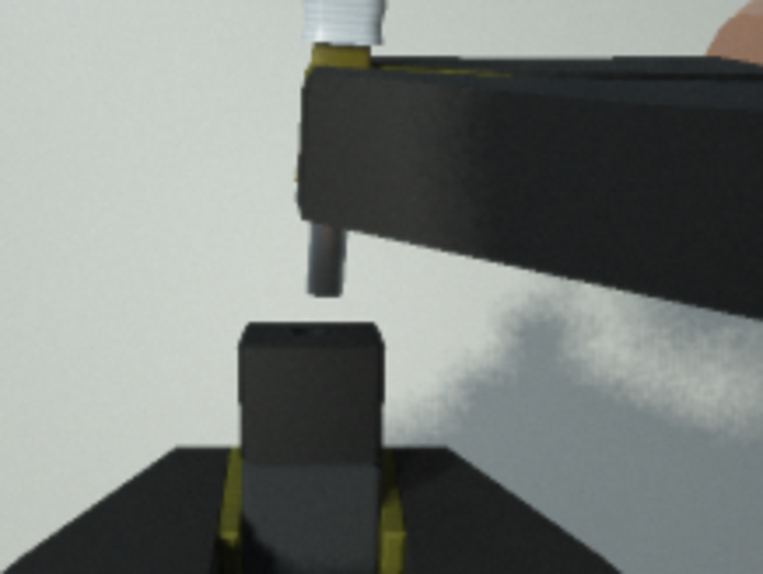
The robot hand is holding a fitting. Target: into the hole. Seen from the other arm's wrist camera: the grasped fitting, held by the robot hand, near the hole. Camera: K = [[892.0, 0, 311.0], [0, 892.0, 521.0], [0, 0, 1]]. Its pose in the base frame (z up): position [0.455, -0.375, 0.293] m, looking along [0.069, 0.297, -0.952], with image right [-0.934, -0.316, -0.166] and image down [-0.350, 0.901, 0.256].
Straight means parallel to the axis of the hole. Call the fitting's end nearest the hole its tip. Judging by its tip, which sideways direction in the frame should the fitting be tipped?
Right
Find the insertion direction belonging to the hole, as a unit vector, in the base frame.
[-0.30, 0.95, -0.12]
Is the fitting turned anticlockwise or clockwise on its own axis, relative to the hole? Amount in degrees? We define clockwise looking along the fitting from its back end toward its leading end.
Can't tell exactly from this view: probably between 8 deg clockwise and 36 deg anticlockwise. I'd look again from closer, or from another side.
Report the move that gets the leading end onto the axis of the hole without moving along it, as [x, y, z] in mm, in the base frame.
[1.3, 0.4, 0.3]
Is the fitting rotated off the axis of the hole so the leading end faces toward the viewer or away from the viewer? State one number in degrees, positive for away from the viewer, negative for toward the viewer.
+9
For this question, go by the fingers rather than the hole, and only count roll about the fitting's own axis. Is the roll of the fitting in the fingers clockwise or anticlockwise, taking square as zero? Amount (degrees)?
Unclear from this view: somewhere between 7 deg clockwise and 37 deg anticlockwise. I'd look again from closer, or from another side.
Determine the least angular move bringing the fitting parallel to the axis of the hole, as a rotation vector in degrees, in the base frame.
[8, 3, 5]
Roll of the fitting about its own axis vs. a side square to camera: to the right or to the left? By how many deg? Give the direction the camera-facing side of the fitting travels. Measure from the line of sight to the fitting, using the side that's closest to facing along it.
Unclear from this view: somewhere between 40 deg left and 4 deg right. I'd look again from closer, or from another side.
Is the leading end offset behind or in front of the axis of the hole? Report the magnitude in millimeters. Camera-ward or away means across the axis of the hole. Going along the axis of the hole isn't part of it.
0 mm
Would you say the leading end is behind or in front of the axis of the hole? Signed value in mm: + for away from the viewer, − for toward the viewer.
0
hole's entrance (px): (311, 331)
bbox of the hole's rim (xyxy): [292, 329, 330, 334]
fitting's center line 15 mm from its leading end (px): (335, 142)
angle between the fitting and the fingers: 90 deg
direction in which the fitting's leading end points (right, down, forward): [-0.06, 0.85, 0.52]
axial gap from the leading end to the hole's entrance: 4 mm
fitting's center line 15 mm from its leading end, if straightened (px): (325, 140)
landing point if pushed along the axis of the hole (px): (324, 331)
